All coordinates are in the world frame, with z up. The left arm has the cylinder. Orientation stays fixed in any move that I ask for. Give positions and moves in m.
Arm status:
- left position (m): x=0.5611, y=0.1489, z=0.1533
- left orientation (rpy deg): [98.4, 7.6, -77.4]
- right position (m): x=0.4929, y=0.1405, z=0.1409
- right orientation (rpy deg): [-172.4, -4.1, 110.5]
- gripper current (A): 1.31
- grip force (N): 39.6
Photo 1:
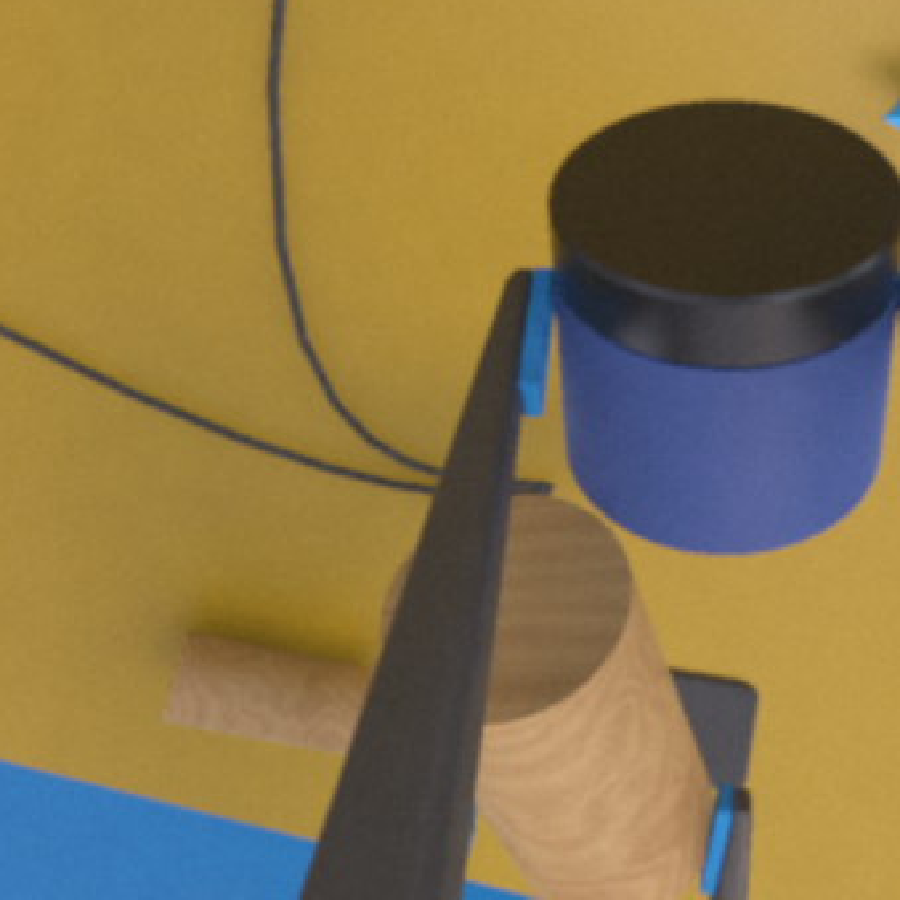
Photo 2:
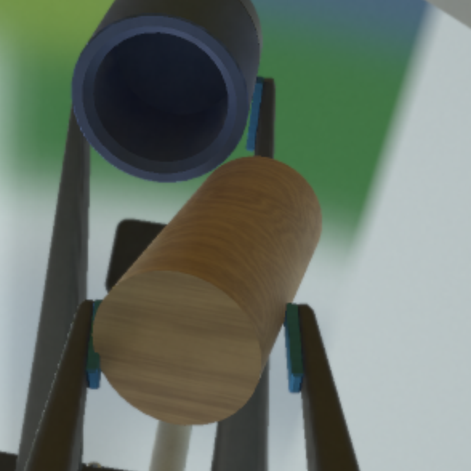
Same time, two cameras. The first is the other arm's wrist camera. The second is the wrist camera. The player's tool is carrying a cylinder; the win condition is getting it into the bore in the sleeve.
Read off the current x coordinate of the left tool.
0.5611
